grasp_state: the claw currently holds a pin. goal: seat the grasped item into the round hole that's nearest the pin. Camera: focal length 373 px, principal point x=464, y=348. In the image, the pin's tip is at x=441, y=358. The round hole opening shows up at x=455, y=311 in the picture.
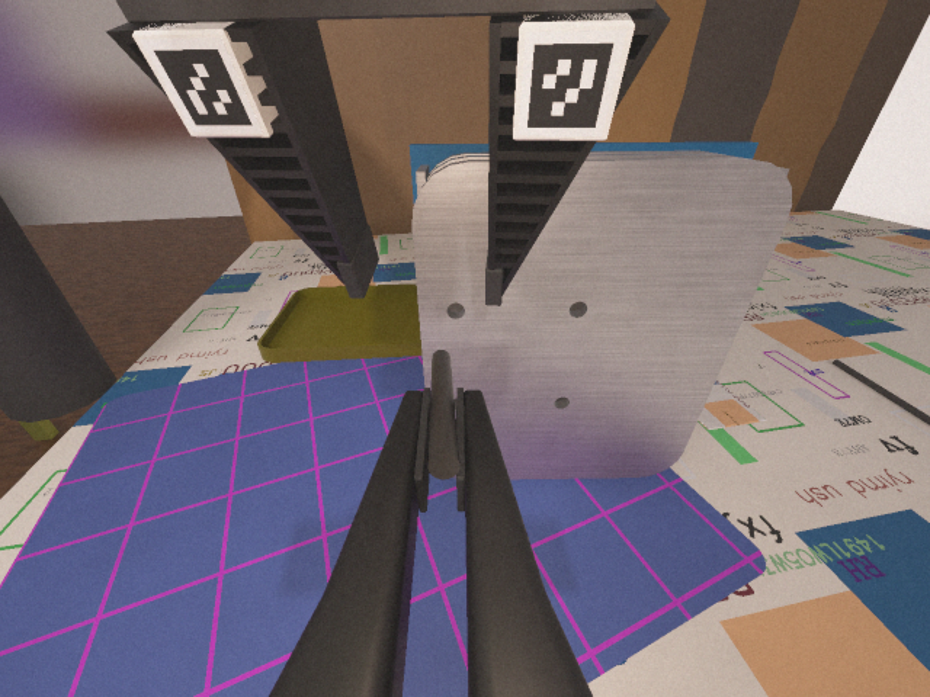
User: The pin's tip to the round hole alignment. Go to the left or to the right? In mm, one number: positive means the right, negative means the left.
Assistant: 4.6
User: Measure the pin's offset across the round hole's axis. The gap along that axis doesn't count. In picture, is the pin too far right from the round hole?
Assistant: No
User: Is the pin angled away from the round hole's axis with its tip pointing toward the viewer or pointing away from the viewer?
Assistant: away
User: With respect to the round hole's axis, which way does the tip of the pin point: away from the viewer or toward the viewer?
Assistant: away
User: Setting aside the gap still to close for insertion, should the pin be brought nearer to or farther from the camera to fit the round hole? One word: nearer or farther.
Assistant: nearer
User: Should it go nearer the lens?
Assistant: Yes
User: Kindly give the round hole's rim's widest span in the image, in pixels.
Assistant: 18 px
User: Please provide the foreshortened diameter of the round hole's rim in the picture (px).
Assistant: 16 px
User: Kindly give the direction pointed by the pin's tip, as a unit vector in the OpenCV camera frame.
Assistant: [-0.07, -0.36, 0.93]
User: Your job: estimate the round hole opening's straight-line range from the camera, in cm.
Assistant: 14.5 cm
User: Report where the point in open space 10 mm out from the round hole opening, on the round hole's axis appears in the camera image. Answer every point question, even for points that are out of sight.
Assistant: x=455, y=323
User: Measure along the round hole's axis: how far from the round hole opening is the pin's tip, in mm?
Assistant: 20.9 mm
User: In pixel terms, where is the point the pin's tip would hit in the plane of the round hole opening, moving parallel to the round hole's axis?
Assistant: x=443, y=328
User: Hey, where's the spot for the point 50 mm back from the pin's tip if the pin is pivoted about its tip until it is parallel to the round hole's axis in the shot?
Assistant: x=432, y=476
